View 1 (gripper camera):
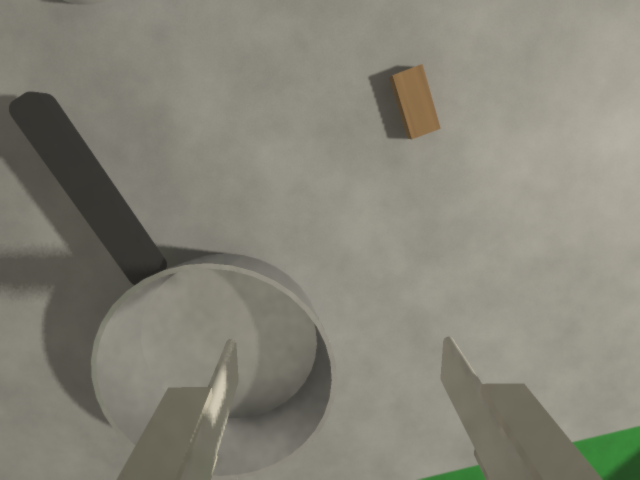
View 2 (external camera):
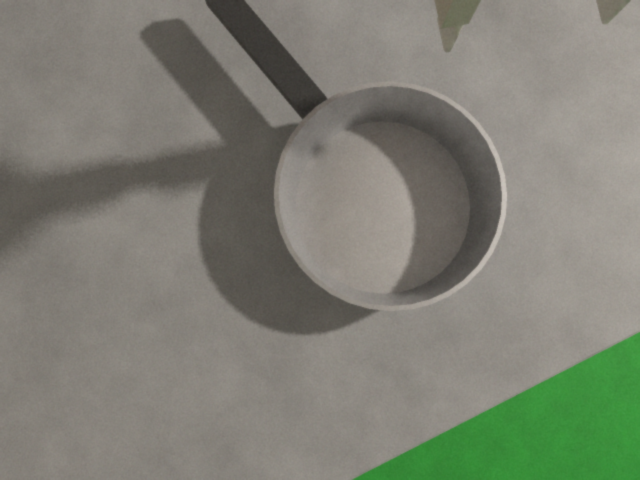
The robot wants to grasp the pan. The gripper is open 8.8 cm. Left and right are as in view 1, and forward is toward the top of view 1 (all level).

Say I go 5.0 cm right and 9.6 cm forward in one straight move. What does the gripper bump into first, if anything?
Nothing
